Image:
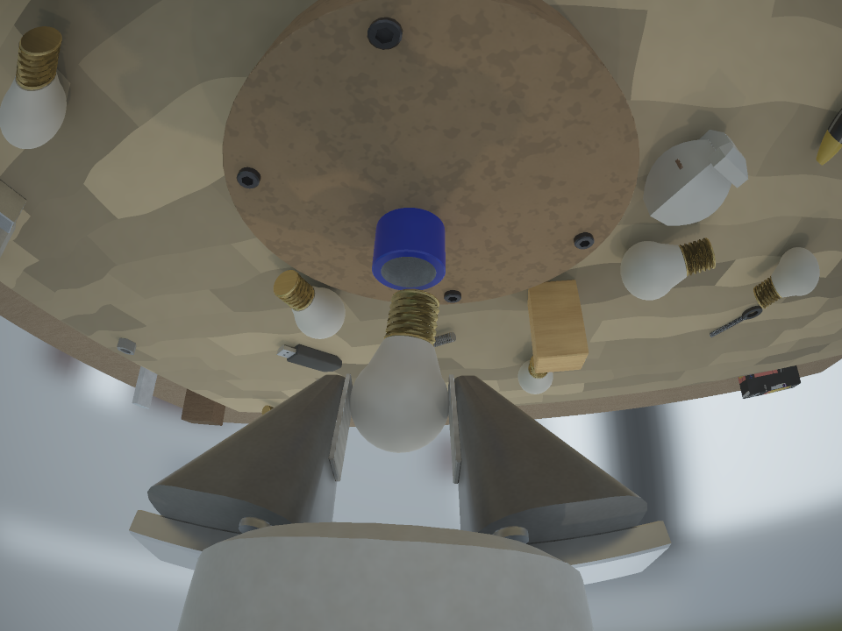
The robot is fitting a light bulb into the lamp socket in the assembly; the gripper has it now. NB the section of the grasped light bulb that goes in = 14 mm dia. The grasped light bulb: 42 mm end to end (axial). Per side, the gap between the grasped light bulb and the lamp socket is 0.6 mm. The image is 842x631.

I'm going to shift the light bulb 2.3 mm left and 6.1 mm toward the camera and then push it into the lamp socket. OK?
No. Tilt the light bulb's rear end 6.4° right and 2.2° toward the camera, pivoting on its leading end. Then make that move, and slide it straight in.
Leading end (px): (415, 300)
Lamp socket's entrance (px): (408, 272)
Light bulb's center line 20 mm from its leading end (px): (405, 367)
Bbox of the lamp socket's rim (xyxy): [381, 256, 436, 287]
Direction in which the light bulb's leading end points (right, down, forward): [0.13, -0.89, 0.43]
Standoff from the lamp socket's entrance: 5.0 mm
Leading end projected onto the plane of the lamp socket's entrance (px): (416, 284)
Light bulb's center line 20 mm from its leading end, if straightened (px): (413, 367)
